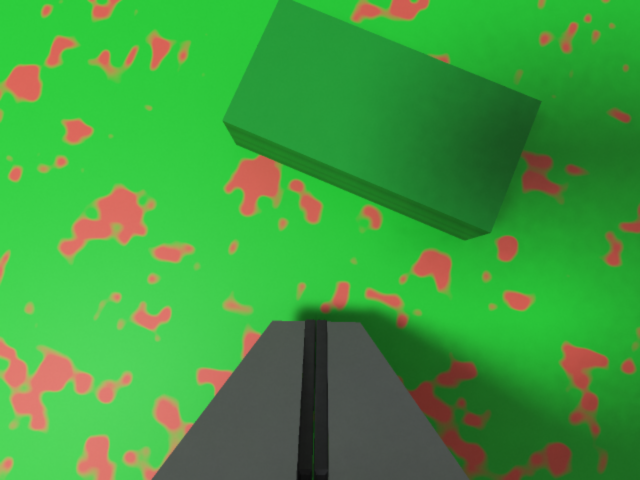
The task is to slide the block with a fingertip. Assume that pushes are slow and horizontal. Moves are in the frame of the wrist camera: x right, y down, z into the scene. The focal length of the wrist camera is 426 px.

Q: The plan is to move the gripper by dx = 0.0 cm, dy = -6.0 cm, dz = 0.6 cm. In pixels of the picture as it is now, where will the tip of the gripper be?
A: (318, 59)

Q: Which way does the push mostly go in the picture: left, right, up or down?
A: up

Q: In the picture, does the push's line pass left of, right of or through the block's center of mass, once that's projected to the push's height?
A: Left of it

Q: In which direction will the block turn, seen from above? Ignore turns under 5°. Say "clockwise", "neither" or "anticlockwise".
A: clockwise
